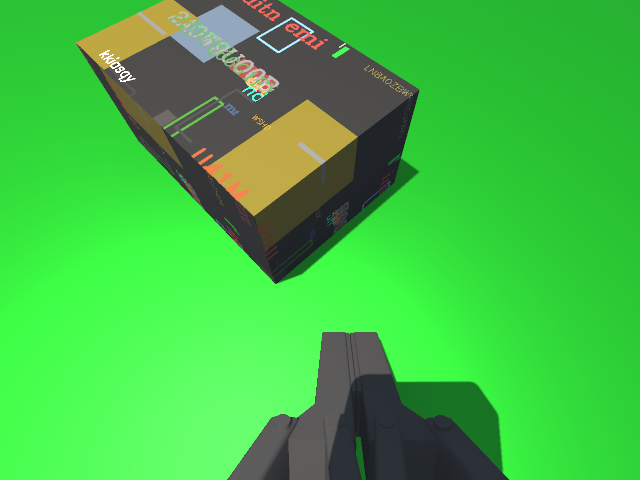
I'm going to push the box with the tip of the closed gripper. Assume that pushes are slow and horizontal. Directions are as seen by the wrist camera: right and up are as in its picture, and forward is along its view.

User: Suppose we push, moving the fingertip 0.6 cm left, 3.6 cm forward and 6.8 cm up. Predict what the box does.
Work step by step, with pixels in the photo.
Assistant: The push goes from (349, 352) to (332, 197).
In the photo, it goes mostly up.
The center of mass is at (251, 120). Projected to the push's height, it's at (258, 149).
The push's line passes right of the center of mass.
Pushing up, right of the center of mass, turns it counterclockwise.
Answer: It slides, and turns counterclockwise by about 10° (seen from above).

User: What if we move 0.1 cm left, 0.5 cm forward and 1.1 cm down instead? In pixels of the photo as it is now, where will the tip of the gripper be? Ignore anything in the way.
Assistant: (347, 374)

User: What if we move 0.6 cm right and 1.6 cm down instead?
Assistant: (363, 390)

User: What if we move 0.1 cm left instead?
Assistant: (347, 352)
